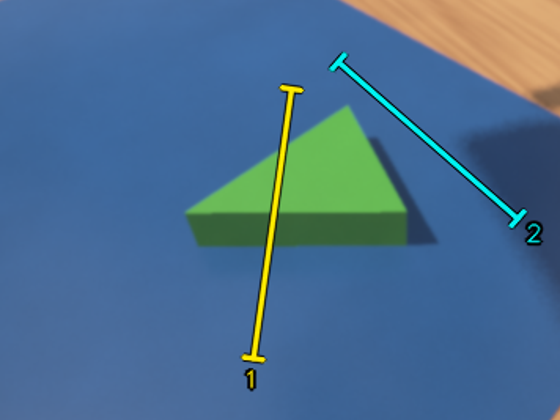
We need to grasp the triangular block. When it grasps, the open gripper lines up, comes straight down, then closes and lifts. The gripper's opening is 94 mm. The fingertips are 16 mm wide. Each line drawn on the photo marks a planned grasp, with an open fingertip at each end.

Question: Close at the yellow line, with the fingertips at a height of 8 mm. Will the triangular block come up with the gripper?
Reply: Yes
